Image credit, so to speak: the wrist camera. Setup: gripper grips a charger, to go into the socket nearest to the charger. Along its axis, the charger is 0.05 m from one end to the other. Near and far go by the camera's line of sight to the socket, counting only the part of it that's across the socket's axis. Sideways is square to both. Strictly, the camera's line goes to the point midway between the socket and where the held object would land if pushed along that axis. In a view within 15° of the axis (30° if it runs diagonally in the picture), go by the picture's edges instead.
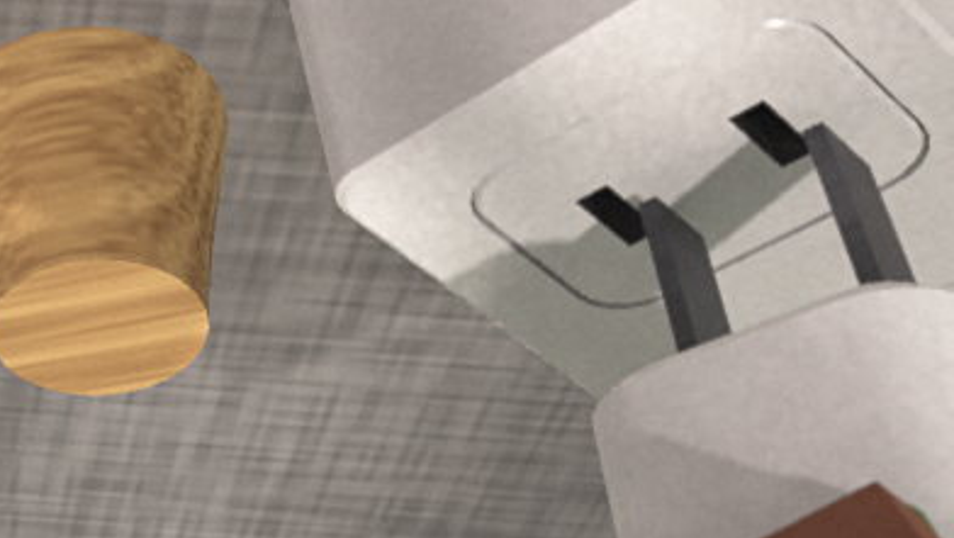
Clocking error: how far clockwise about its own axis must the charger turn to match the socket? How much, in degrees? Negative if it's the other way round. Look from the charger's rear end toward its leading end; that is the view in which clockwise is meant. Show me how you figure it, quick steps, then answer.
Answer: Across its leading end, its midline runs from (660, 220) to (844, 140)
Matched to the socket, that would run from (660, 220) to (845, 140)
So it's rolled about 1° counterclockwise
Answer: 1
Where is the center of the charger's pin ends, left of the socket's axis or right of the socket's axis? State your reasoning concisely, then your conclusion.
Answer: Leading end at (749, 181), socket at (693, 176)
Gap along the axis ≈ 1.8 mm
Pushed straight in, it lands at (740, 163)
Its miss has a component of 48.1 px right
Scale that way ≈ 14.51 px/mm
Offset = 48.1 / 14.51 = 3.3 mm
Answer: Right
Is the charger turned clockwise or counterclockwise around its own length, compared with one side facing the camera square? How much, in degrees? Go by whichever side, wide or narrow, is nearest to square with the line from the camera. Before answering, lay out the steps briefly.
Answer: Across its leading end, its midline runs from (660, 220) to (844, 140)
Square to the camera, that would run from (647, 203) to (856, 158)
So it's rolled about 20° counterclockwise
Answer: Counterclockwise, 20°
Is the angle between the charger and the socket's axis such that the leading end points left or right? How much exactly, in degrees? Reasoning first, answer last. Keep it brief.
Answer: Leading end at (749, 181)
20 mm back along its center line: (825, 409)
If it were straight, that would be at (858, 403)
The difference has a component of 33.1 px left
At about 16.86 px/mm, that's 33.1 / 16.86 = 2.0 mm
Its rear end leans asin(2.0 / 20) = 6° that way, so its leading end points right
Answer: Right, 6°
